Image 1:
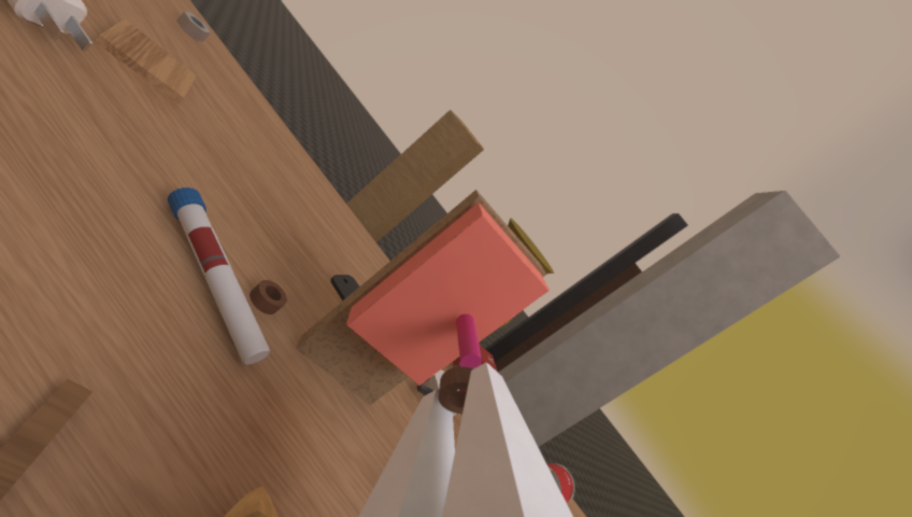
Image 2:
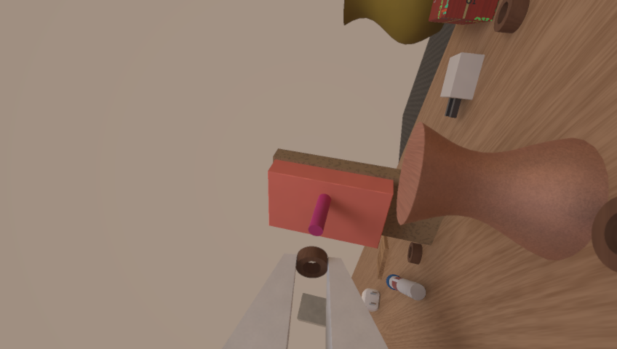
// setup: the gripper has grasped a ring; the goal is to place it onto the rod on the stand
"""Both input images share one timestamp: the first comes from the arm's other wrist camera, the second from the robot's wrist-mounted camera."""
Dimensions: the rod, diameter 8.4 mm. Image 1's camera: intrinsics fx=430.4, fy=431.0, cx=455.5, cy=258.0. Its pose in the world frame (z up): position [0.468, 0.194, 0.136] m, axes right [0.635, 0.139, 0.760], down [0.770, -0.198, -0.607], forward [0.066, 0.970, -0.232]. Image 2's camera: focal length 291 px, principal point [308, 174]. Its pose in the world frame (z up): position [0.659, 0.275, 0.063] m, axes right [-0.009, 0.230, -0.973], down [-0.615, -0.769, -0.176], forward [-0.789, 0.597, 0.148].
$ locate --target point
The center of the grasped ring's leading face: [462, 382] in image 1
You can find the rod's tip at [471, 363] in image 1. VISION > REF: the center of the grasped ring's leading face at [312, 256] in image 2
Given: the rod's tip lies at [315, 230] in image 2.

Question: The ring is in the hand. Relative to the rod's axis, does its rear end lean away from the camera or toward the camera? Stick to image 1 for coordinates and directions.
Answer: Away
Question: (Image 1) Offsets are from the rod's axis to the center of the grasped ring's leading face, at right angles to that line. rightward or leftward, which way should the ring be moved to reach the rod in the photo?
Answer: rightward
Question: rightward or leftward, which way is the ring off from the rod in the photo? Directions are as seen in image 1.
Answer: leftward
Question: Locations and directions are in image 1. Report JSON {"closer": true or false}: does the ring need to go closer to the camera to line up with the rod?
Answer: {"closer": false}
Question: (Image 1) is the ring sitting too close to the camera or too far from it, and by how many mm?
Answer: too close to the camera, 3 mm
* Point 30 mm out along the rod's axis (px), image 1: [480, 422]
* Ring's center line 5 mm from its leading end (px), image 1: [462, 393]
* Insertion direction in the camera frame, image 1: [-0.06, -0.42, 0.90]
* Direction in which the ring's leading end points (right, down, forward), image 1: [0.05, -0.54, 0.84]
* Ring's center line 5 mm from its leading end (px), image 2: [311, 264]
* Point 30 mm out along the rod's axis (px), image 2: [302, 275]
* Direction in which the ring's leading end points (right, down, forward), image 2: [0.05, -0.54, 0.84]
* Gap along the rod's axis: 14 mm
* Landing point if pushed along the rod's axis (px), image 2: [317, 237]
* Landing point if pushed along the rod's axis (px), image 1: [459, 357]
